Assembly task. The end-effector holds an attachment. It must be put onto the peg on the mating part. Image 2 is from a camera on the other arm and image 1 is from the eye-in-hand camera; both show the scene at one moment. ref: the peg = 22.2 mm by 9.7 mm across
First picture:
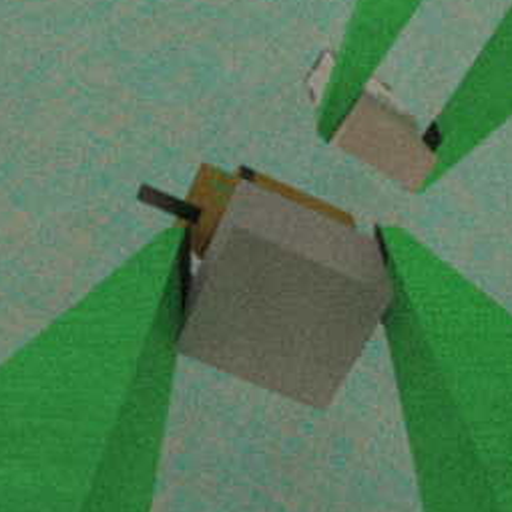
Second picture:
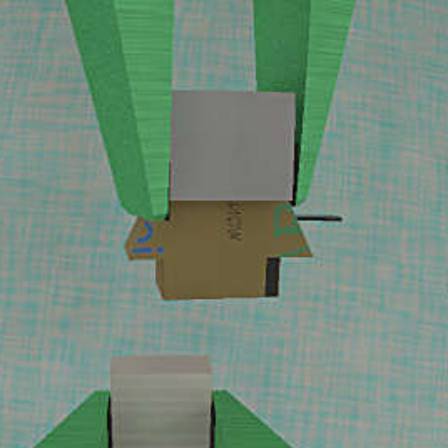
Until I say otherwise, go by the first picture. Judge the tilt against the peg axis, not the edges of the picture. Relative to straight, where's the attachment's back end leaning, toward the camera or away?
It's leaning away from the camera.

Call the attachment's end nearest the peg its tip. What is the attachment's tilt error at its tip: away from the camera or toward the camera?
The tip is off by 2° toward the camera.

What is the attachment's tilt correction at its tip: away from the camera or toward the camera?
The tip needs 2° away from the camera.

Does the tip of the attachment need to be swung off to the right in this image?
No.

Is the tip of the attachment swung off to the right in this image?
Yes.

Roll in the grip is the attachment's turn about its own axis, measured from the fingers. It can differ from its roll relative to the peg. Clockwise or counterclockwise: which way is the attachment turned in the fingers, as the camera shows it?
clockwise

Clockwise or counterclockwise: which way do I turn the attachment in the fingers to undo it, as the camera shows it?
counterclockwise

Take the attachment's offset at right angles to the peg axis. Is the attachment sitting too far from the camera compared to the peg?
Yes

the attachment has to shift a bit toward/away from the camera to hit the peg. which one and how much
toward, 5.6 mm

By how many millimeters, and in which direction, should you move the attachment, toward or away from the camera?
5.6 mm toward the camera

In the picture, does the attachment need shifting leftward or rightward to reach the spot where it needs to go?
It needs shifting rightward.

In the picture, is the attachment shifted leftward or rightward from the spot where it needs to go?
It's shifted leftward.

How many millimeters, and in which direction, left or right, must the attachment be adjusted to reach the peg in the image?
27.3 mm, right

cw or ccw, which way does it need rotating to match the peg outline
cw
